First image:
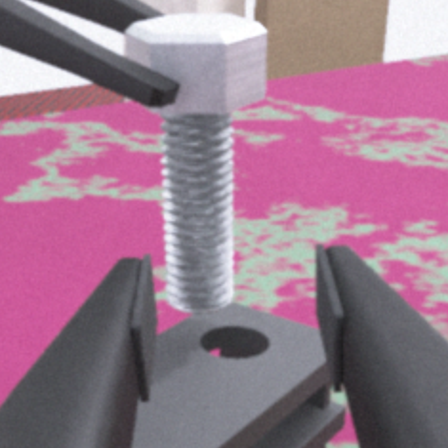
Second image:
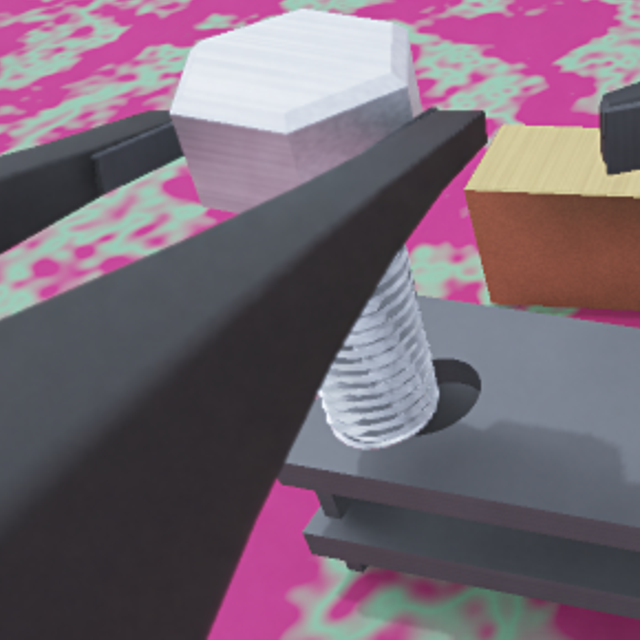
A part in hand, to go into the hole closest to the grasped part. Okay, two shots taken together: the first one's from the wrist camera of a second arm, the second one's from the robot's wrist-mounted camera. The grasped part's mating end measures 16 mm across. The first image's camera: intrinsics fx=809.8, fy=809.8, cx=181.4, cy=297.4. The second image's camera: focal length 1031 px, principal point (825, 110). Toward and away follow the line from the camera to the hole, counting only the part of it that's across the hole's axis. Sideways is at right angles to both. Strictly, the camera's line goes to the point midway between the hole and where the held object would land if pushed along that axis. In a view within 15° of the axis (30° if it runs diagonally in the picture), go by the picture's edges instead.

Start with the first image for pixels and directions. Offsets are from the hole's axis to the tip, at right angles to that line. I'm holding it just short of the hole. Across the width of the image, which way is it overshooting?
To the left.

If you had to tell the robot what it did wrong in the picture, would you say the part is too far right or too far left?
I'd say it's too far left.

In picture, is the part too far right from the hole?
No

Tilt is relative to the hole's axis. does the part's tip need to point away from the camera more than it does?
no

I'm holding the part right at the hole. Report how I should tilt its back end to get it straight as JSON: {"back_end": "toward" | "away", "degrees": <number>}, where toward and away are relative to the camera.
{"back_end": "away", "degrees": 3}

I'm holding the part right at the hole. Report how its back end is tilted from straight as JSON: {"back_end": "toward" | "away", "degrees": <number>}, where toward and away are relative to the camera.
{"back_end": "toward", "degrees": 3}

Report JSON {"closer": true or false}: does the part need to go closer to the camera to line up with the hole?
{"closer": true}

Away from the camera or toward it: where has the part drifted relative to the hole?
Away from it
